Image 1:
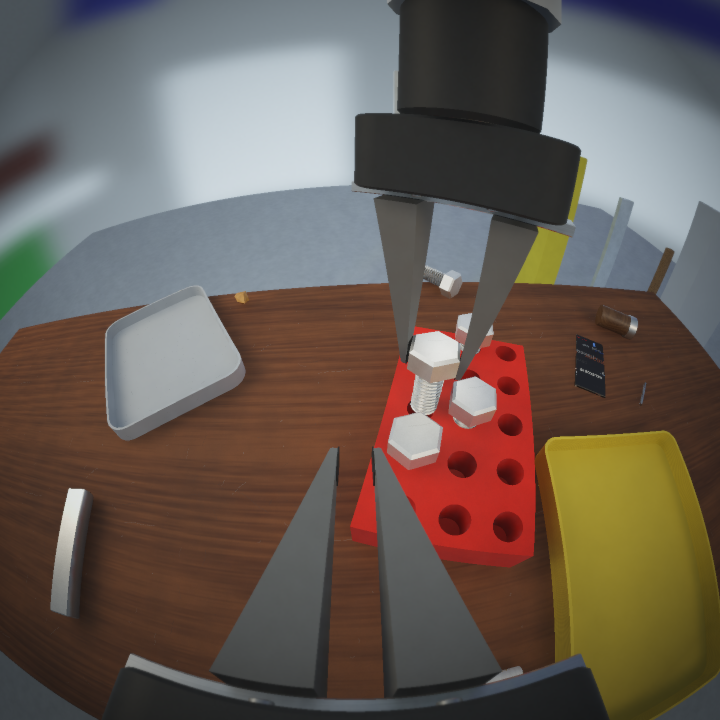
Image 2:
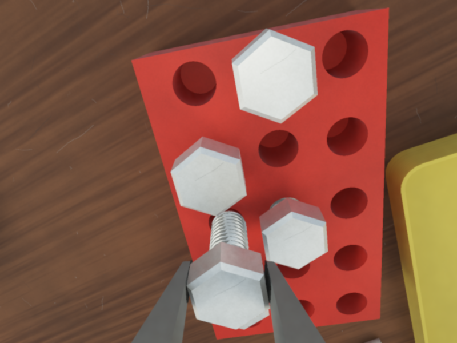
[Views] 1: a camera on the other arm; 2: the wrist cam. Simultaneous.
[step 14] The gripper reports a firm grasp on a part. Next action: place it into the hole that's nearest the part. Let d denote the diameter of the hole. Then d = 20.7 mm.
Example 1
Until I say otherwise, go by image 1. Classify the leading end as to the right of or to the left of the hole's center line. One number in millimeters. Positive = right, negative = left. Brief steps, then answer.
Leading end at (423, 405), hole at (420, 408)
Gap along the axis ≈ 3.8 mm
Pushed straight in, it lands at (423, 408)
Its miss has a component of 2.2 px right
Scale that way ≈ 1.34 px/mm
Offset = 2.2 / 1.34 = 1.6 mm
Answer: +1.6
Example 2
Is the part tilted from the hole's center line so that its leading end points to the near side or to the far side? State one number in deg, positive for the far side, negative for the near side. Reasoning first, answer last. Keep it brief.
Leading end at (423, 405)
50 mm back along its center line: (434, 353)
If it were straight, that would be at (433, 356)
The difference has a component of 3.1 px to the far side
At about 1.08 px/mm, that's 3.1 / 1.08 = 2.9 mm
Its rear end leans asin(2.9 / 50) = 3° that way, so its leading end points to the near side
Answer: -3
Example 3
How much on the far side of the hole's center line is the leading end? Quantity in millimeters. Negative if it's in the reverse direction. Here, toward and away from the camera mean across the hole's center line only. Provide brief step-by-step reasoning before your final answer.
Image 1: leading end at (423, 405), hole at (420, 408)
Image 2: leading end at (229, 225), hole at (226, 222)
Let g be the gap along the axis, d the offset away from image 1's camera, and s the offset to the right in image 1
s ≈ 1.7 mm
In image 1 it looks 2.8 mm out along the axis: 0.61 g + 0.79 d = 2.8
In image 2 it looks 1.4 mm out along the axis: 0.57 g - 0.81 d - 0.14 s = 1.4
Solving: g = 3.8 mm, d = 0.6 mm
Answer: +0.6
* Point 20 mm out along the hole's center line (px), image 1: (424, 391)
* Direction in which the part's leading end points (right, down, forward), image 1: [0.00, 0.75, 0.66]
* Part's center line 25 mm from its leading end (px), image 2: (228, 252)
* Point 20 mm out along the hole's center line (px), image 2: (226, 245)
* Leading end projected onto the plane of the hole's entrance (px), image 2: (228, 221)
